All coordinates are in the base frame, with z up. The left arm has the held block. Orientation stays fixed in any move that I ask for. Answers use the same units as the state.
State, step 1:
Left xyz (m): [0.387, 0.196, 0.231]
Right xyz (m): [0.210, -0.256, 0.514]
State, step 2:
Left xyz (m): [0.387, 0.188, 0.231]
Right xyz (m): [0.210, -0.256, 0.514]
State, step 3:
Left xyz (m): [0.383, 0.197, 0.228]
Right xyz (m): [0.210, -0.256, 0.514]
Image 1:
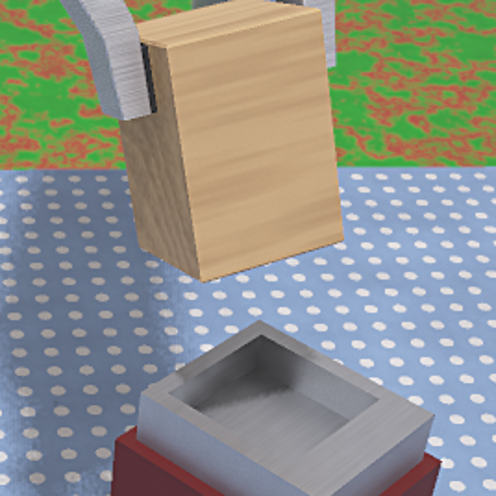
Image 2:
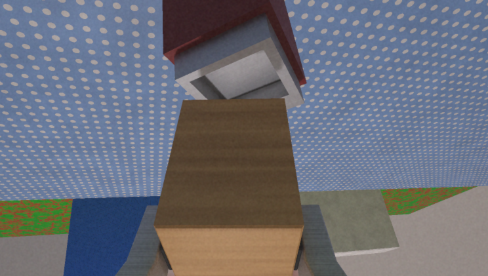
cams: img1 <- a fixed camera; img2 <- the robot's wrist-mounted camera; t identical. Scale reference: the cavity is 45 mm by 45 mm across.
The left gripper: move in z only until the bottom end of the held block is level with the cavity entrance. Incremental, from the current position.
[0.000, 0.000, -0.042]
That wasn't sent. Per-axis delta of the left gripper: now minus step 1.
[-0.004, 0.001, -0.003]
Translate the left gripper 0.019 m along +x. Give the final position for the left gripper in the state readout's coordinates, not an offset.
[0.402, 0.197, 0.228]
